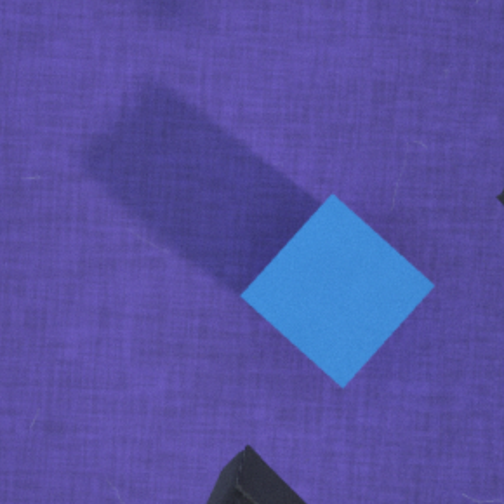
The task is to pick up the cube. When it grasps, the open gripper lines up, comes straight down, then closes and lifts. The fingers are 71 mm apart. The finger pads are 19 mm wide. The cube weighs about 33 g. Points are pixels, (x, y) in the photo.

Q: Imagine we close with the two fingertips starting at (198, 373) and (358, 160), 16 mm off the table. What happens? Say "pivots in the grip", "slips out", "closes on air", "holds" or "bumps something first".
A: holds
